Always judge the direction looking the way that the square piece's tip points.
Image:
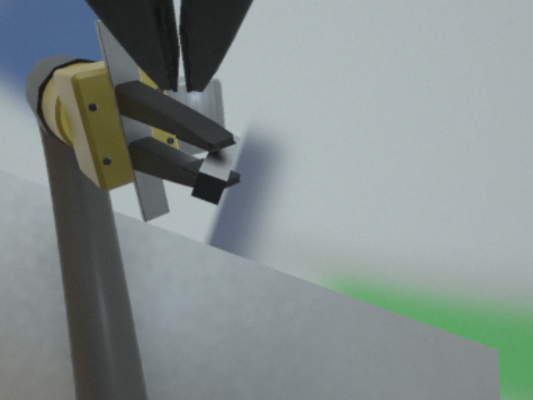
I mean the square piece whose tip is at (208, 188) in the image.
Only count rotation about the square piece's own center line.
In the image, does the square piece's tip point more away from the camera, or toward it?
Toward

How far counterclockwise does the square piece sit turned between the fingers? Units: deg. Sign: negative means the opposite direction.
27
